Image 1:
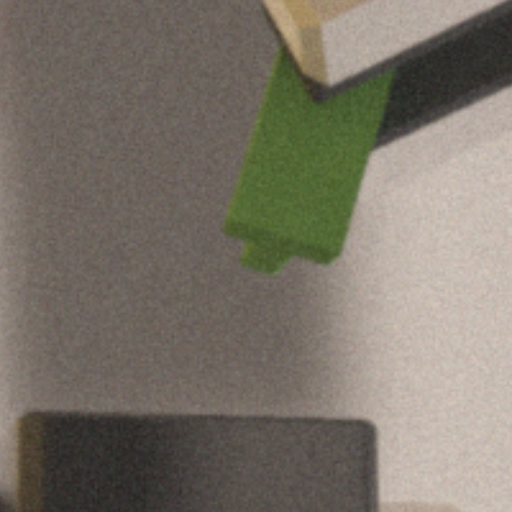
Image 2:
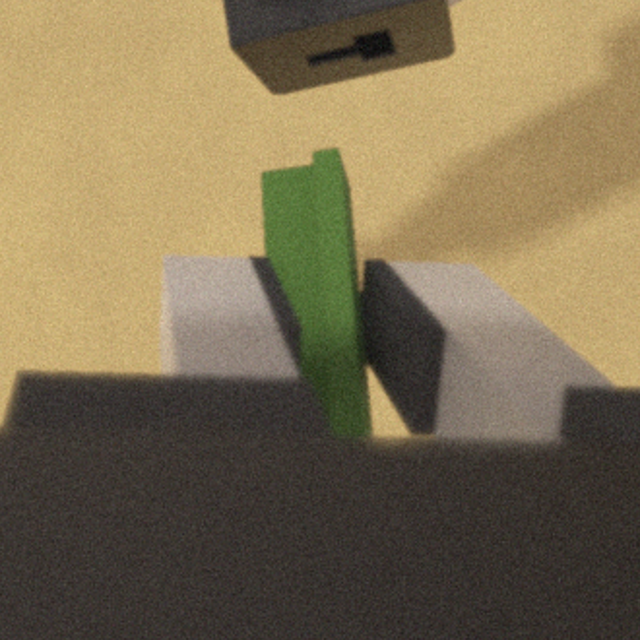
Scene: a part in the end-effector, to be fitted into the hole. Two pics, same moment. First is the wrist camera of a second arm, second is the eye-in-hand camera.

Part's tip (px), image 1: (269, 257)
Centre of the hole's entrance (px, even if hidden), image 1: (165, 432)
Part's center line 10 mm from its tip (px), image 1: (302, 149)
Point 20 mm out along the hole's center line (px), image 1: (166, 181)
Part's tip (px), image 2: (303, 170)
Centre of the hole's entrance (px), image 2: (348, 52)
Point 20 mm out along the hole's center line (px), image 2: (376, 209)
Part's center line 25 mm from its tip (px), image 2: (318, 384)
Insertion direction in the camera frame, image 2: [-0.13, -0.97, 0.18]
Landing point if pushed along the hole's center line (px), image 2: (282, 41)
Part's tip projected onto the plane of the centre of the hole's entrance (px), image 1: (271, 443)
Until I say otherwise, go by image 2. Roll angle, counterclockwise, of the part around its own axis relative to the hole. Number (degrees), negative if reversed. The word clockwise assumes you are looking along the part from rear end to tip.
-3
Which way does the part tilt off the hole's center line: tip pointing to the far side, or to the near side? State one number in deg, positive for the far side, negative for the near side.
+17
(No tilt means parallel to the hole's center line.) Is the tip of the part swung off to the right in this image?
Yes.
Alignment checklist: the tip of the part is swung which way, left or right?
right
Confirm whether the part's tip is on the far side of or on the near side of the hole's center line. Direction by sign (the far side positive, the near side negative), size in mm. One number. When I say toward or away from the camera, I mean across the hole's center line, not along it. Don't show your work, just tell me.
-9.1
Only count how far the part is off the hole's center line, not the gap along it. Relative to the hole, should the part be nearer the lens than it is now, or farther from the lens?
Farther
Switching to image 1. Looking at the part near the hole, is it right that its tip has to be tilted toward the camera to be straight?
No
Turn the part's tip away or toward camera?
away
